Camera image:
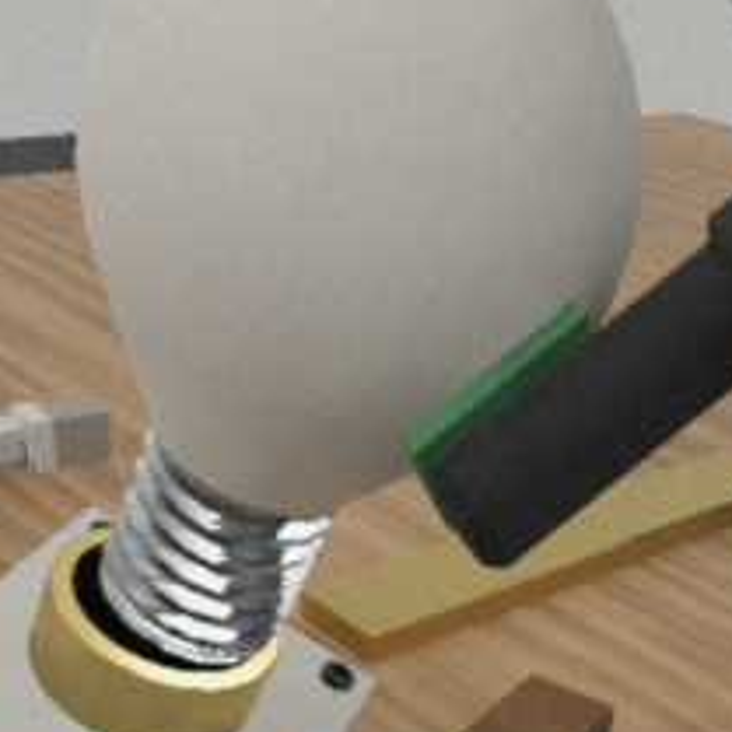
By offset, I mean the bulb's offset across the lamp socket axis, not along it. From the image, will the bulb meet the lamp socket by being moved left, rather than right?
Yes
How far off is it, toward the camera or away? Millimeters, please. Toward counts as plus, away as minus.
-1.6 mm
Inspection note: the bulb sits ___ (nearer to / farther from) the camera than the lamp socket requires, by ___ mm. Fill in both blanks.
Farther from, 1.6 mm
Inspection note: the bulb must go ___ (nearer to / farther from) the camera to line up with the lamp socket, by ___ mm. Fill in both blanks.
Nearer to, 1.6 mm
